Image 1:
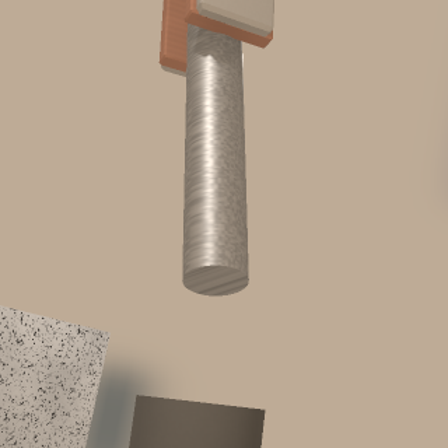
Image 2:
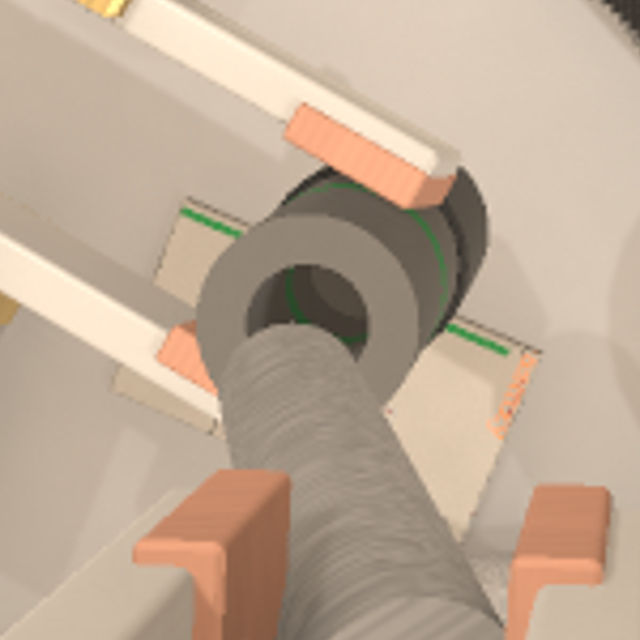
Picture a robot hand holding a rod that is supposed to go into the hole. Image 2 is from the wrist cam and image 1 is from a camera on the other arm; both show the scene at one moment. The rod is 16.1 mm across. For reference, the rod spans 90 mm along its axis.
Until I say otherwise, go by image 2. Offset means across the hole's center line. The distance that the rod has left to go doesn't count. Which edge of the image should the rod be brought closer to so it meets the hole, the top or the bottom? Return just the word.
top
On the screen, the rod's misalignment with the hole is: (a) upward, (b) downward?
(b) downward
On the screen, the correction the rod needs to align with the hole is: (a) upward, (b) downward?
(a) upward
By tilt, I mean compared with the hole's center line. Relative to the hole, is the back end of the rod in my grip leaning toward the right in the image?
Yes
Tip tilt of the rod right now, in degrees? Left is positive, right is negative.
+17°
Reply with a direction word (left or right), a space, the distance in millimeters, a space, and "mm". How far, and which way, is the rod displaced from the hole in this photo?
right 4 mm
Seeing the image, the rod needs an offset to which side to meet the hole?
The left
